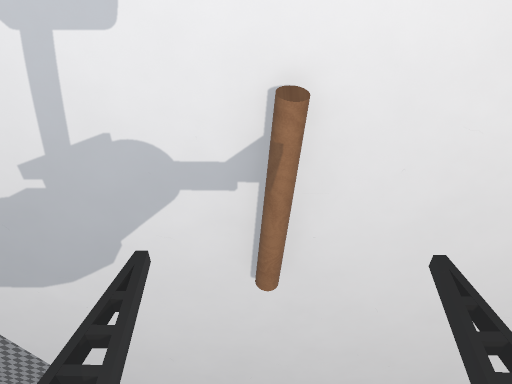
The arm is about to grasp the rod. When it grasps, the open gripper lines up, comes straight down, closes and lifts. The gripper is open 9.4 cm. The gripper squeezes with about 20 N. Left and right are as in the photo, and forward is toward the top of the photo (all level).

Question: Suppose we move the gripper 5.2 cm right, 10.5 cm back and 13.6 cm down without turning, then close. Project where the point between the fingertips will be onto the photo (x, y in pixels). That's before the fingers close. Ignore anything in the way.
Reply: [344, 210]

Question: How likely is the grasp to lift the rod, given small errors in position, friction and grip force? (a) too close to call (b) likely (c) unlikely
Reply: c
